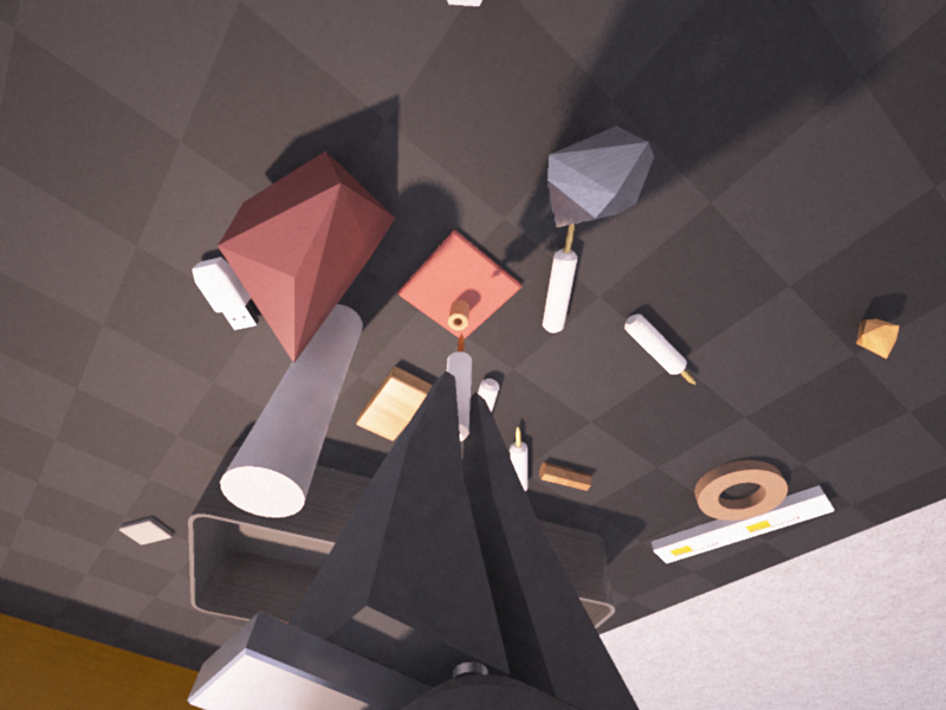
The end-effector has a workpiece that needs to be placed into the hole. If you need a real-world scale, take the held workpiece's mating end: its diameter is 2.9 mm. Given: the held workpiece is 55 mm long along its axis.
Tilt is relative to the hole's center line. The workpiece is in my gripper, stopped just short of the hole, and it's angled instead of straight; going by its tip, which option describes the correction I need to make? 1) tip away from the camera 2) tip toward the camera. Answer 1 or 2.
1
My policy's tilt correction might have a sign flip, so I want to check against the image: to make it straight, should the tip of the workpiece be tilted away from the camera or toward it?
The tip should be tilted away from the camera.
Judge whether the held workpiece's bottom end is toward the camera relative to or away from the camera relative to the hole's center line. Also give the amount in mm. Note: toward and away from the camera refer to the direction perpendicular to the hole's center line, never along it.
Toward, 3.5 mm
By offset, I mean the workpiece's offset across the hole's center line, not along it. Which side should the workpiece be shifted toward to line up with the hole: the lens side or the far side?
the far side
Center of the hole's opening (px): [458, 322]
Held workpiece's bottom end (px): [461, 333]
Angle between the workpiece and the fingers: 12.4°
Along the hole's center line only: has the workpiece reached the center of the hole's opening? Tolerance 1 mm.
No
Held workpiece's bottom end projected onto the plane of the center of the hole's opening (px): [463, 316]
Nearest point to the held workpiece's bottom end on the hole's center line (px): [455, 339]
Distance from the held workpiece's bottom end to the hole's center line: 4.1 mm
